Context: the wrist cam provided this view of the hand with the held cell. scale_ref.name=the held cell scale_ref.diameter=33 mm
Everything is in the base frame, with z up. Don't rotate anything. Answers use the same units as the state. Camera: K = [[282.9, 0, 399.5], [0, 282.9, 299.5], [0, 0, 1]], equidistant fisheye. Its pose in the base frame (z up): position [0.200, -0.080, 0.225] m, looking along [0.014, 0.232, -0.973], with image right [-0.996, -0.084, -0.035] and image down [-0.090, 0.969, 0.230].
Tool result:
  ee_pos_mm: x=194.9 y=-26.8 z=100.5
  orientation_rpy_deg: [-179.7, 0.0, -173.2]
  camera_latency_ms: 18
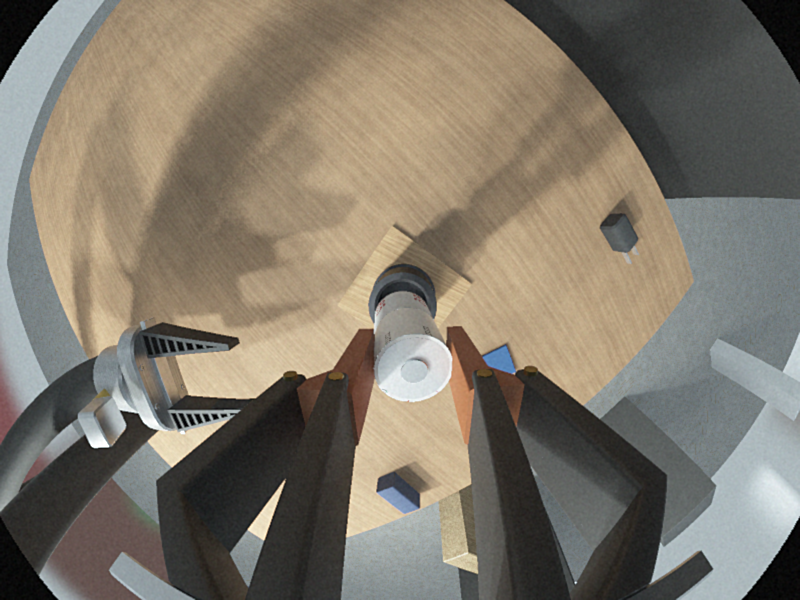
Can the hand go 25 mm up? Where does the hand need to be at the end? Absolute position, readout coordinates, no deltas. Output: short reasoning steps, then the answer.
Now at x=194.9 y=-26.8 z=100.5
Move by x=0.0 y=0.0 z=25.0
x: 194.9 + 0.0 = 194.9
y: -26.8 + 0.0 = -26.8
z: 100.5 + 25.0 = 125.5
Final answer: x=194.9 y=-26.8 z=125.5
